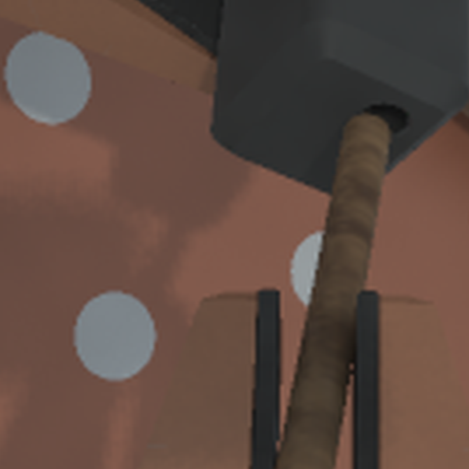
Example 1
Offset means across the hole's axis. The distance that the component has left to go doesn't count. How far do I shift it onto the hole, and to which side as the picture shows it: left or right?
1.5 mm to the right
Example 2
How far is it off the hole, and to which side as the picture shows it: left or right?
1.5 mm to the left
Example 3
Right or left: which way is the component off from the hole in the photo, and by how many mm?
Left, 1.5 mm
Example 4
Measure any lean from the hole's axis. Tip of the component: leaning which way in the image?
Right
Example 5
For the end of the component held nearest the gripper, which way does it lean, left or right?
left
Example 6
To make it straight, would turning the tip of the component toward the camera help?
Yes
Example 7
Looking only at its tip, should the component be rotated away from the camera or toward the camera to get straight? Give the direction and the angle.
Toward the camera, 15°
